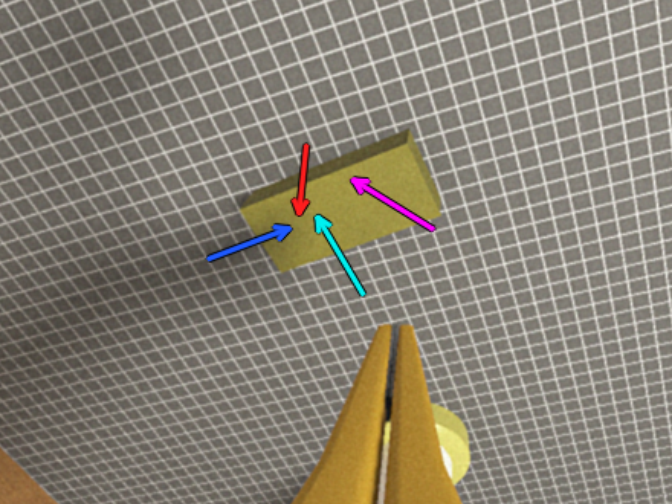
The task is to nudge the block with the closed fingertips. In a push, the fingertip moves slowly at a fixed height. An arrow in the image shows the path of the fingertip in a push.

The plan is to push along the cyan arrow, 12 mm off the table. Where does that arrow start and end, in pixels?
From (362, 293) to (317, 217)

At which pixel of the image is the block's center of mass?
(343, 202)

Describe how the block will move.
It slides, and turns clockwise by about 25° (seen from above).
